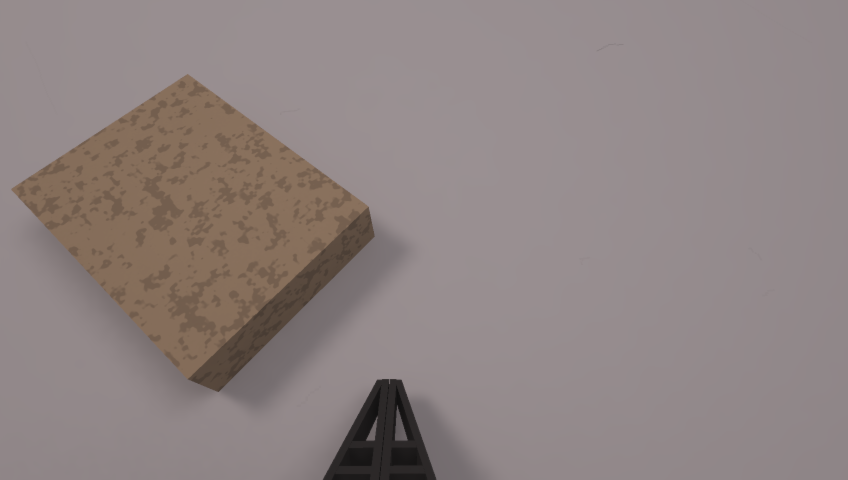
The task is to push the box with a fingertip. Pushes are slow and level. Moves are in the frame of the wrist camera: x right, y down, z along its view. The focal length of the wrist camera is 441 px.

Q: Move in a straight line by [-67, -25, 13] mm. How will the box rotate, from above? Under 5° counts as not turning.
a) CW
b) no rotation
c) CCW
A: a
